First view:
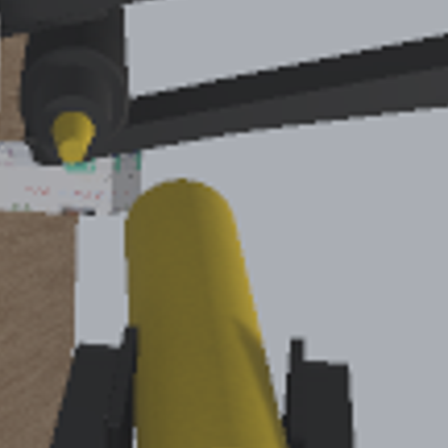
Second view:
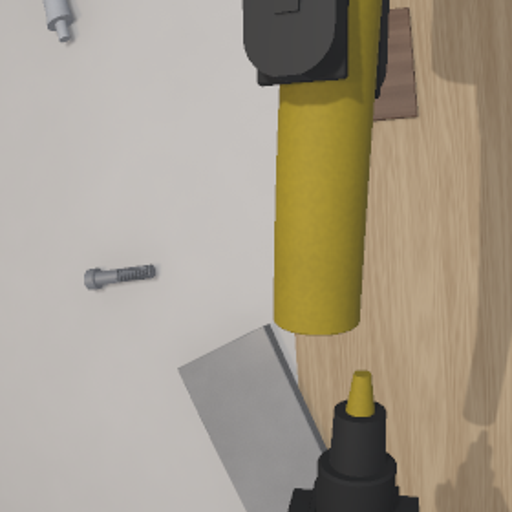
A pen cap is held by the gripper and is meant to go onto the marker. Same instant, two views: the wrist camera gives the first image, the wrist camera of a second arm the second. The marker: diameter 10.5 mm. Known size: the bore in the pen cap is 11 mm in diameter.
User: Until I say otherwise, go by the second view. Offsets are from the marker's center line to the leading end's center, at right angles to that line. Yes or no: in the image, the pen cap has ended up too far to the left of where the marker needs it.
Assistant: Yes
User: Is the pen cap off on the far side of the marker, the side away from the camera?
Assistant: No
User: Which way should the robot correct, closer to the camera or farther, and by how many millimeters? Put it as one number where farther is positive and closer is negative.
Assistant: +10.9 mm
